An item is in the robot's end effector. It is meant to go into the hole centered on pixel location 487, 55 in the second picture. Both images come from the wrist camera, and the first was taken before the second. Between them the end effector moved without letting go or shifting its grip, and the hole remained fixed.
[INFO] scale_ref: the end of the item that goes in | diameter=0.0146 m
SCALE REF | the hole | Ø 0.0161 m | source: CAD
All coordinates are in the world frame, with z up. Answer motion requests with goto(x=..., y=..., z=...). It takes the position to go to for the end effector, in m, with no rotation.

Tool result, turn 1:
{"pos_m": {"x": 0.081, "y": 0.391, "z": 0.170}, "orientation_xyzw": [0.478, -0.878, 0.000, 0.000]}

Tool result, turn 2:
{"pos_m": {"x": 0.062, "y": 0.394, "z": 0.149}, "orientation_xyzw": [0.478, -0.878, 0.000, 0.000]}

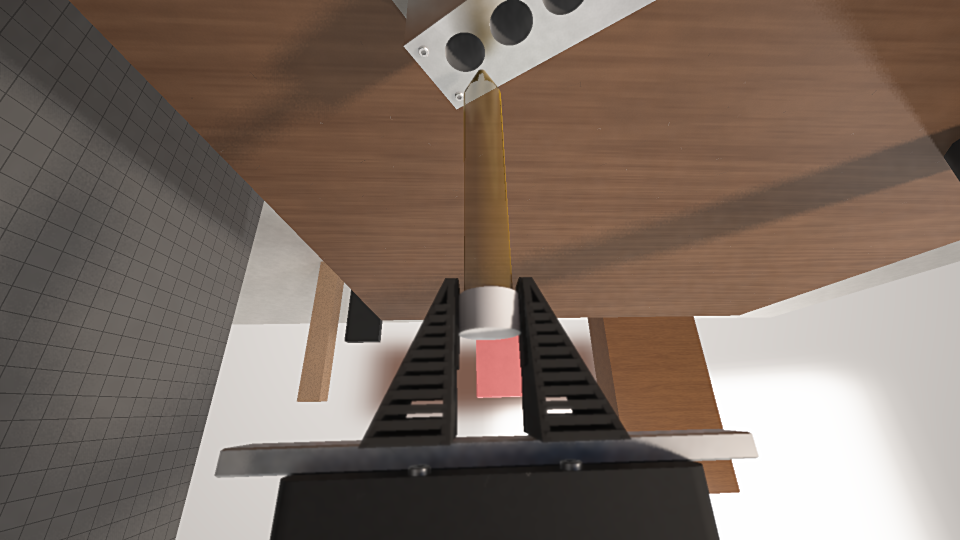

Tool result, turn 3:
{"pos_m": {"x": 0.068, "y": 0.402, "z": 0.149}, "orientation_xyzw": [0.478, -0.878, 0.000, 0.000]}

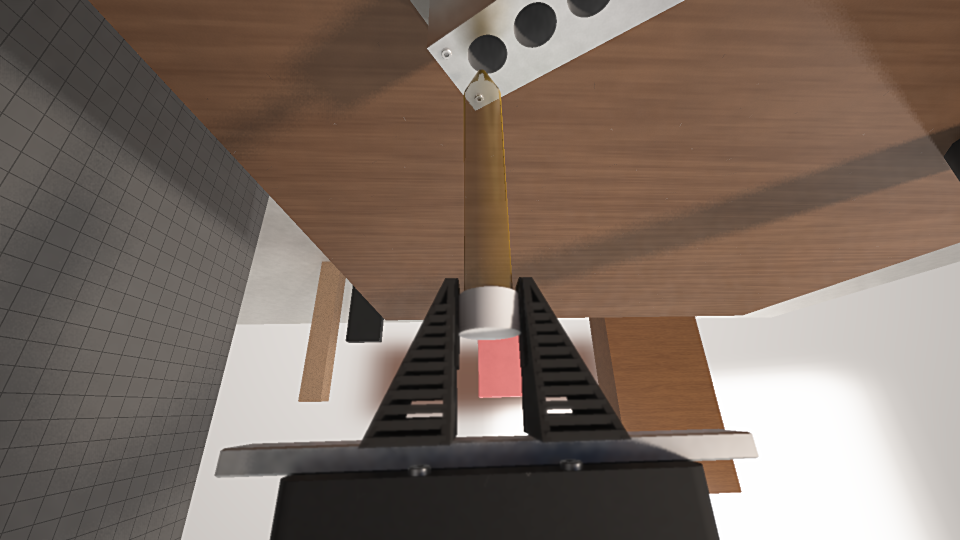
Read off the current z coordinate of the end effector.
0.149 m
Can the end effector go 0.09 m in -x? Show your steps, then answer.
Now at {"x": 0.068, "y": 0.402, "z": 0.149}
Move by {"x": -0.090, "y": 0.000, "z": 0.000}
x: 0.068 - 0.090 = -0.022
y: 0.402 + 0.000 = 0.402
z: 0.149 + 0.000 = 0.149
=> goto(x=-0.022, y=0.402, z=0.149)
